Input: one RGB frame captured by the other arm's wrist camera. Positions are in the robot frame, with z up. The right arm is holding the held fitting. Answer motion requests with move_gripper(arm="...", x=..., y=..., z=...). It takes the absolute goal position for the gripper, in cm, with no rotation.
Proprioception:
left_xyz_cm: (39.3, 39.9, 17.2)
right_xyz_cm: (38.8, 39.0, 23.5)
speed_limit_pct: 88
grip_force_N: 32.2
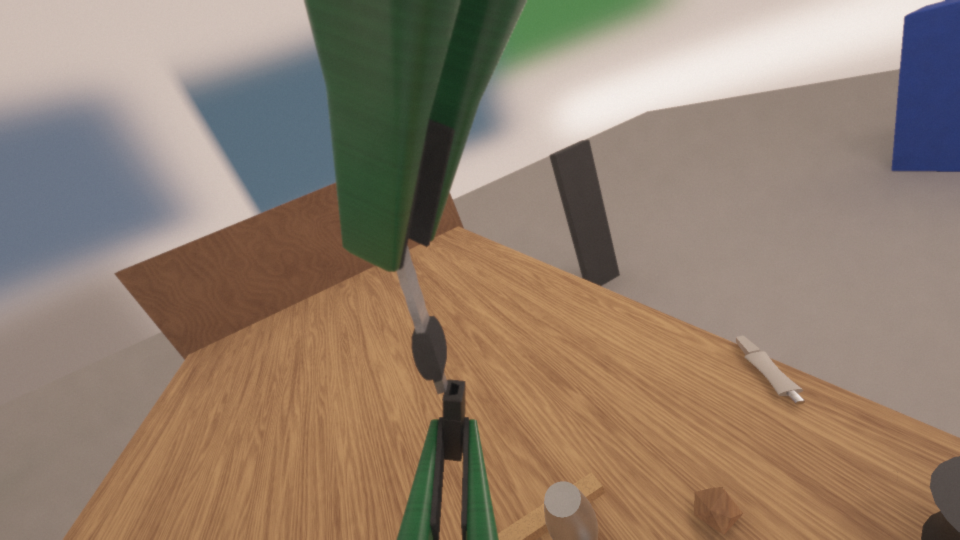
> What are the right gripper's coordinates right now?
(38.8, 39.0, 23.5)
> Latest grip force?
32.2 N
